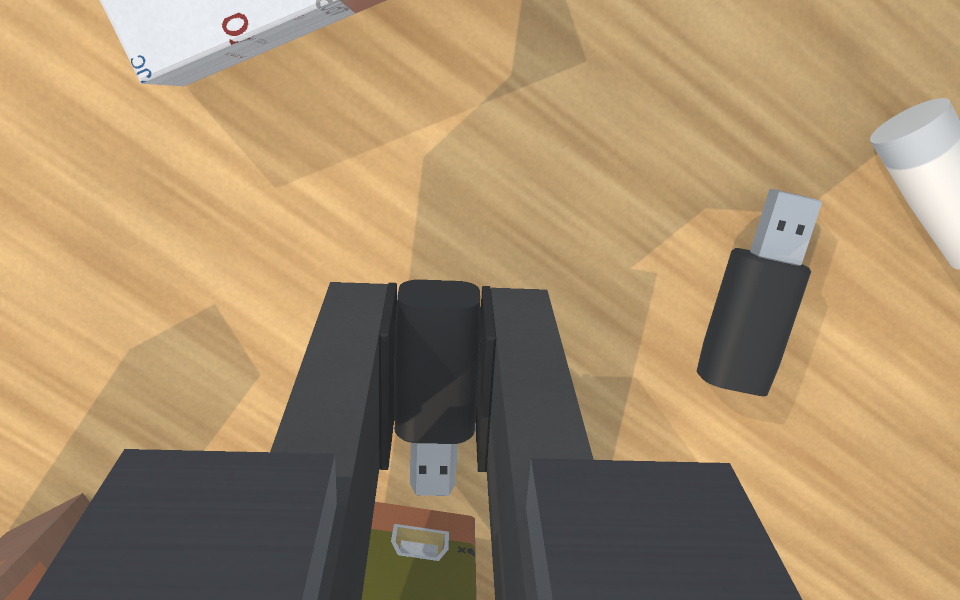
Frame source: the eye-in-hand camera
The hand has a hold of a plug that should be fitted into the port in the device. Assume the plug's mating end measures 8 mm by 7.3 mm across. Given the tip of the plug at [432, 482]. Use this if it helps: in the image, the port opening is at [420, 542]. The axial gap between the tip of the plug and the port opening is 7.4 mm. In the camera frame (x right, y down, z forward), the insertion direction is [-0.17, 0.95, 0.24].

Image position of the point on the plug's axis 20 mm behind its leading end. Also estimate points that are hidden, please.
[436, 385]
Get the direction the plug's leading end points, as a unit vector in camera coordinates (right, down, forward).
[-0.05, 0.90, 0.43]
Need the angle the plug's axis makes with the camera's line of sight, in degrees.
51
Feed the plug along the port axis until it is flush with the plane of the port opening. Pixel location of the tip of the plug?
[426, 520]
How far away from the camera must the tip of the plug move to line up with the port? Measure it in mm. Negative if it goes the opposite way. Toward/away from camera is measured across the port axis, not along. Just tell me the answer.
-7
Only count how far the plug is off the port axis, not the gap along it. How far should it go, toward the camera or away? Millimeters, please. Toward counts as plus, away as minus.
+7 mm
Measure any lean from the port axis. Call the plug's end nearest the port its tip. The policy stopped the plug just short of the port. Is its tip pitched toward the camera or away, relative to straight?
Its tip is pitched away from the camera.
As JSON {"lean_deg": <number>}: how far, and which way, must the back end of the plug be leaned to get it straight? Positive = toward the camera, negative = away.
{"lean_deg": -11}
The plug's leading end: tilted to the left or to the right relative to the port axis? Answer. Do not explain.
Right
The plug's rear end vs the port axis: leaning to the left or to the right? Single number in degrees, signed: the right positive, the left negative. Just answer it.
-6
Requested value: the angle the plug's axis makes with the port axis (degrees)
13
